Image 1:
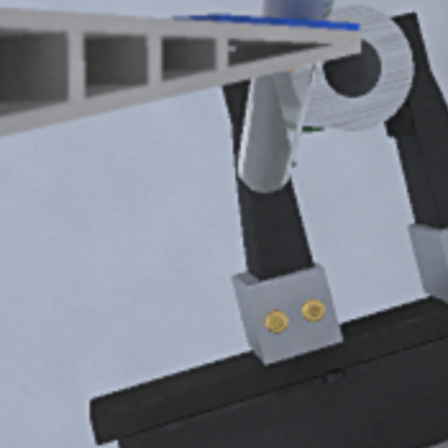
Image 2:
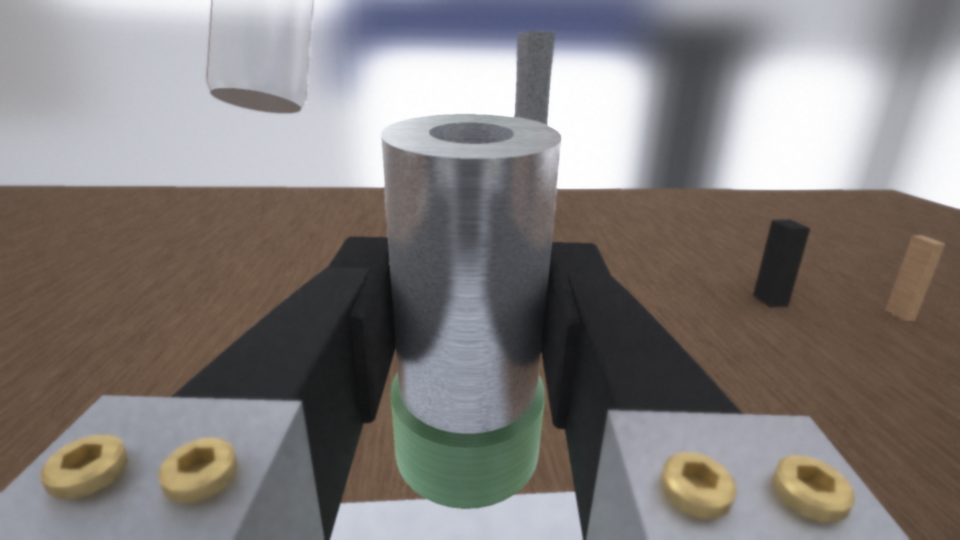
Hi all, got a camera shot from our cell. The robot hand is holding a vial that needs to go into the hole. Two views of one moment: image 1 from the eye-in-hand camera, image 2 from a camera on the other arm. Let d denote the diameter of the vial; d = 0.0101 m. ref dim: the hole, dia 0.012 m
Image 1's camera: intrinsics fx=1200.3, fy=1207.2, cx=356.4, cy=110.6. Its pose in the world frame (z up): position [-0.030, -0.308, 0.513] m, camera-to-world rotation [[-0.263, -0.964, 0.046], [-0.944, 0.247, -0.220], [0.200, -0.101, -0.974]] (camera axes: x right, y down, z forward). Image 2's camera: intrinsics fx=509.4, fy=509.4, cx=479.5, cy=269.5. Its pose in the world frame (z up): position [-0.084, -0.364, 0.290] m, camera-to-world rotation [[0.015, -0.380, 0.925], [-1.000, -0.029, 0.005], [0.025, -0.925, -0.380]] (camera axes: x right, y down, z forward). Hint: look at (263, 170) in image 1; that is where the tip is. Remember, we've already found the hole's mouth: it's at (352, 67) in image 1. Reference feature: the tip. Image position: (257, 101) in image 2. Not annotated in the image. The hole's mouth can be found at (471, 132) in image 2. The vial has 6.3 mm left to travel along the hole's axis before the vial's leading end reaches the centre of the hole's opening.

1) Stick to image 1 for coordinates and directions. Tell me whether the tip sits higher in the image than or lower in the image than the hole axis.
Lower

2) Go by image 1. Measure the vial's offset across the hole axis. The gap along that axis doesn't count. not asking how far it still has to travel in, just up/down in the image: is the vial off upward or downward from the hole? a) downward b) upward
a

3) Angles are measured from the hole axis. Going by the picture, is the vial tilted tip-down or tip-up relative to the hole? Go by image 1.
tip-down

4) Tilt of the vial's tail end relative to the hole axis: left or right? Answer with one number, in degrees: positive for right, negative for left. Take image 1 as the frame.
-3

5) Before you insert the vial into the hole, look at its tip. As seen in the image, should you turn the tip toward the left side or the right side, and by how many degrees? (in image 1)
The left side, 3 degrees
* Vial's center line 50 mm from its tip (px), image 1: (290, 38)
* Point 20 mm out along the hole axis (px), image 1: (377, 64)
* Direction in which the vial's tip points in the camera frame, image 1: [-0.15, 0.44, 0.88]
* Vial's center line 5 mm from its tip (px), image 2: (260, 55)
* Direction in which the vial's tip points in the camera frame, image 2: [-0.09, 1.00, 0.04]
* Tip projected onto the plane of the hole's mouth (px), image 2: (267, 158)
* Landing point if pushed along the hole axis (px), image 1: (259, 168)
